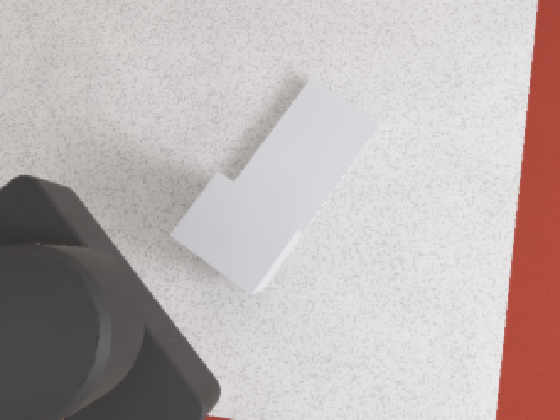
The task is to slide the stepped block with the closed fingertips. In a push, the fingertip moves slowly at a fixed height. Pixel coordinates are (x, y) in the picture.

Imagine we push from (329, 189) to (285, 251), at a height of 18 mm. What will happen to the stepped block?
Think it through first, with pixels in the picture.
In the picture, it goes mostly down.
The center of mass is at (258, 214).
The push's line passes right of the center of mass.
Pushing down, right of the center of mass, turns it clockwise.
Answer: It slides, and turns clockwise by about 25° (seen from above).
